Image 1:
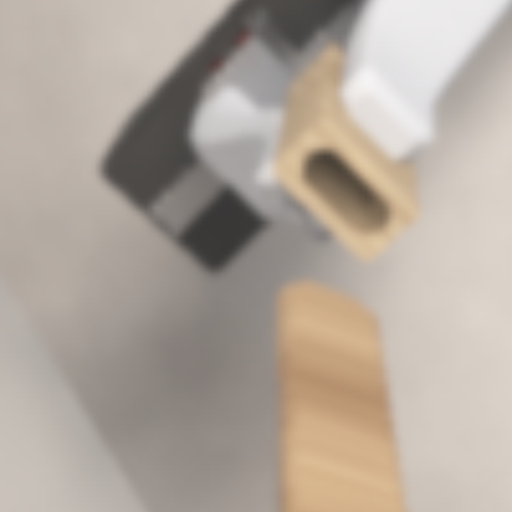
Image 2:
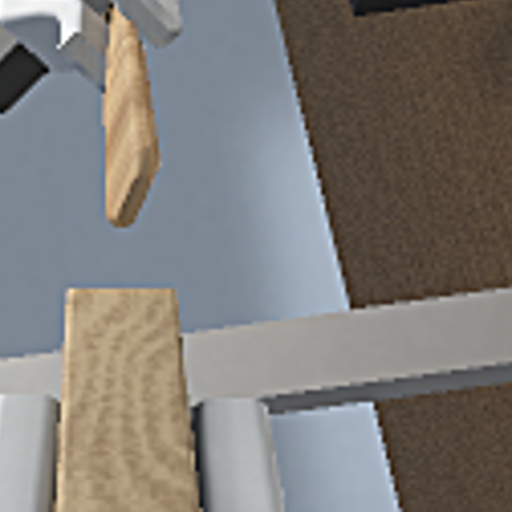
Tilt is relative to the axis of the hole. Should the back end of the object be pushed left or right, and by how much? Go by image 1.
Left, 4°
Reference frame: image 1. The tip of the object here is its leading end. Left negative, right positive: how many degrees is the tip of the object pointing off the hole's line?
-4°
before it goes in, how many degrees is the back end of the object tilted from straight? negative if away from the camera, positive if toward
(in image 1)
-3°
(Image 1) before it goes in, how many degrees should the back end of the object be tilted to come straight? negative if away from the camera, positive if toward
+3°
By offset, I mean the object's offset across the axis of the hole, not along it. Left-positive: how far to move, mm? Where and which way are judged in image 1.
-1.7 mm
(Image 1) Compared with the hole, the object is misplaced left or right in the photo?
Left
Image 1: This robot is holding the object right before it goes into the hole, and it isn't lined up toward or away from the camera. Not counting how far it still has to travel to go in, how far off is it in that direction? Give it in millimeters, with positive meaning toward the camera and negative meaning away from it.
-1.6 mm
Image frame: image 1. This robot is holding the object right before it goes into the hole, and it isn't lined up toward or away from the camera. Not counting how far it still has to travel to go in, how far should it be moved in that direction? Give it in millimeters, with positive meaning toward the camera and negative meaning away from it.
+1.6 mm
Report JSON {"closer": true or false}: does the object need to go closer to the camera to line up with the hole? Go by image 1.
{"closer": true}
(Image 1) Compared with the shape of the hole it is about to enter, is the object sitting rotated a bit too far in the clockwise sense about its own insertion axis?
No
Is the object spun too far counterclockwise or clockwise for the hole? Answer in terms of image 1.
Counterclockwise
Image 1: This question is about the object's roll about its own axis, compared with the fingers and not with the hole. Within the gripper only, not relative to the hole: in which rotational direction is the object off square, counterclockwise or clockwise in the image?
Clockwise
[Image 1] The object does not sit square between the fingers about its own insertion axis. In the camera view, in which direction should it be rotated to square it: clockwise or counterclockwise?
Counterclockwise
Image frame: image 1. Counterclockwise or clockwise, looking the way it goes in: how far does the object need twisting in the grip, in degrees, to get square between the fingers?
counterclockwise, 24 degrees
